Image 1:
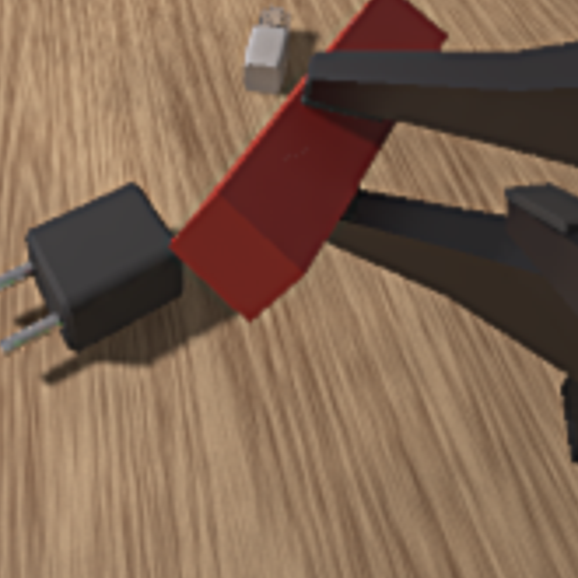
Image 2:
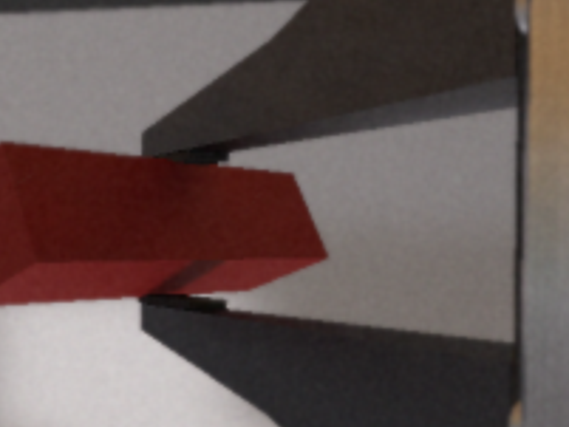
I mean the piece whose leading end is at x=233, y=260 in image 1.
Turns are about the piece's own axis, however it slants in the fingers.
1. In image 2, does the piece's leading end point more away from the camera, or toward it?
Away
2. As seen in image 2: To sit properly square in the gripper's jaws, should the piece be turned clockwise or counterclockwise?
Clockwise
